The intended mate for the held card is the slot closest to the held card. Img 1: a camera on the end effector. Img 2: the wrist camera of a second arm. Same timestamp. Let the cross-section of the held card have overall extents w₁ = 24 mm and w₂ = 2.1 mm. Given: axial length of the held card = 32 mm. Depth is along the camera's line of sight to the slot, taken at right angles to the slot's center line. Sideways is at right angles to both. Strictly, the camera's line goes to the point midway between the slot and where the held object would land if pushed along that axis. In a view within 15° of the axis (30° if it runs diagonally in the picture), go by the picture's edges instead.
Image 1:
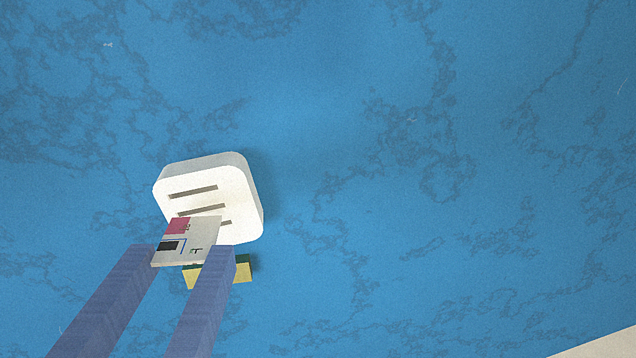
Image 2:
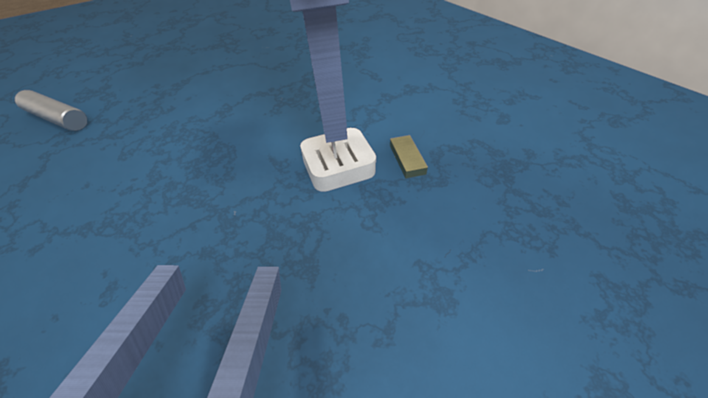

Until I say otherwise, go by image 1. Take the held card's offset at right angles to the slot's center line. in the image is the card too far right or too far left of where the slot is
too far left

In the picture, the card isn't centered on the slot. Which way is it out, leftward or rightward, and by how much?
Leftward, 0.9 mm

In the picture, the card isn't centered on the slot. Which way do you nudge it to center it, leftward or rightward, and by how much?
Rightward, 0.9 mm

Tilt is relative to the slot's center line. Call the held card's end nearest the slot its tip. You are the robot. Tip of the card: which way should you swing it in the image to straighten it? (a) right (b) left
b

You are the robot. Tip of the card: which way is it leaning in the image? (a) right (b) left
a

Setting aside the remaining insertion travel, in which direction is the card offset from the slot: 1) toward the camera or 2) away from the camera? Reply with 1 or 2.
1

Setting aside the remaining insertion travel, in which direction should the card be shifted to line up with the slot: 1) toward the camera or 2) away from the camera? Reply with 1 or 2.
2

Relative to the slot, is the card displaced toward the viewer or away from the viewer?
Toward the viewer

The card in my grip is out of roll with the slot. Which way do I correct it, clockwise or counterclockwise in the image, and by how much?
Counterclockwise, by 11°.
